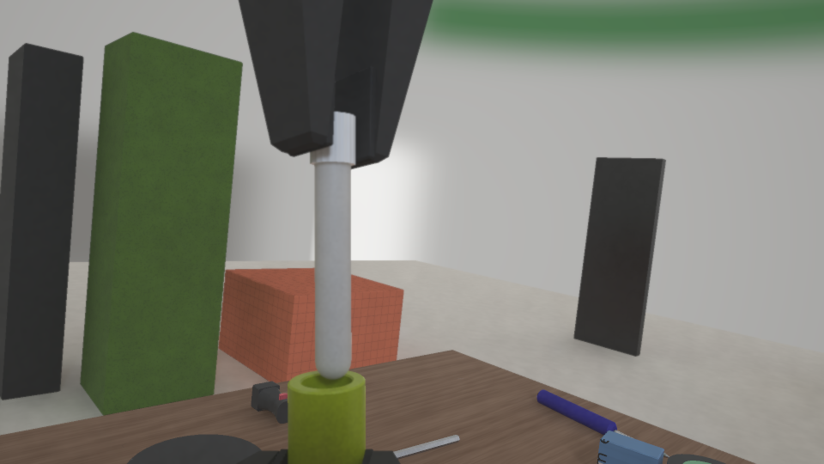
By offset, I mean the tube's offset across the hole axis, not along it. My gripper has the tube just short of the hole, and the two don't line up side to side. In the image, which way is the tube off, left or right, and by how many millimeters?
Right, 1.4 mm
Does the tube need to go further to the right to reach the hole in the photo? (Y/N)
N
